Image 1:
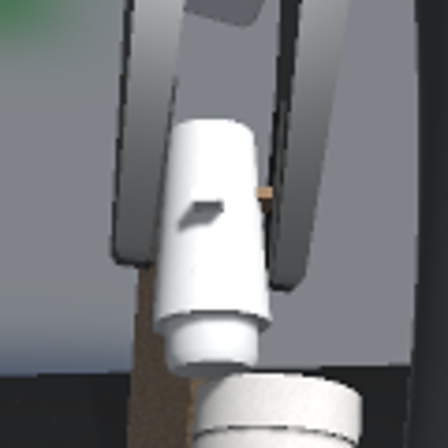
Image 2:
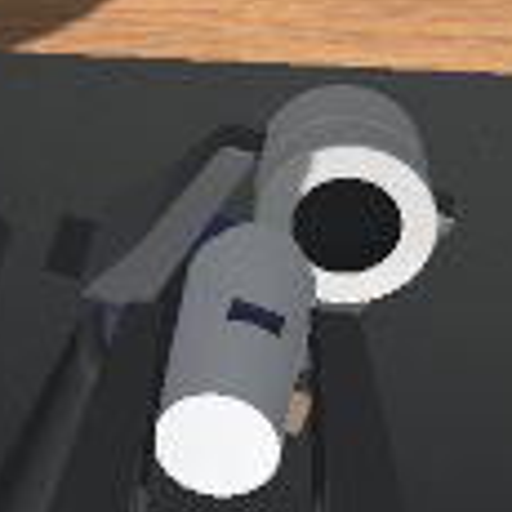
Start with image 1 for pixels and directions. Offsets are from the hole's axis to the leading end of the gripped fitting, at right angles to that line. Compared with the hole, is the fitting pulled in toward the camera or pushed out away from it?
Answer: Pulled in
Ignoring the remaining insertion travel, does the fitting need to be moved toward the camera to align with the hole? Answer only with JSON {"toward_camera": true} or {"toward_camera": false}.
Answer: {"toward_camera": false}
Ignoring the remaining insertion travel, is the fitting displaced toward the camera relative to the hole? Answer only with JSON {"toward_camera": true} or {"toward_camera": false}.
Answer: {"toward_camera": true}
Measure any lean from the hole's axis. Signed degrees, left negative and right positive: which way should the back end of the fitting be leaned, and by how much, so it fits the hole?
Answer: +5°
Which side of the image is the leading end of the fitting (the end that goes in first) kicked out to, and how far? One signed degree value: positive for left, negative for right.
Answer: -5°
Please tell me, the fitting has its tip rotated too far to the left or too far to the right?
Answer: Too far to the right.
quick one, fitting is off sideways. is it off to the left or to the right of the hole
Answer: to the left
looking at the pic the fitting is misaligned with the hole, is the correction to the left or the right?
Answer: to the right
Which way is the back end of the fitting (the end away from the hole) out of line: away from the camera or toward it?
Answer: Toward it
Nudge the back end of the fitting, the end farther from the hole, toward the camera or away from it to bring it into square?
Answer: Away from it
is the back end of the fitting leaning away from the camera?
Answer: no
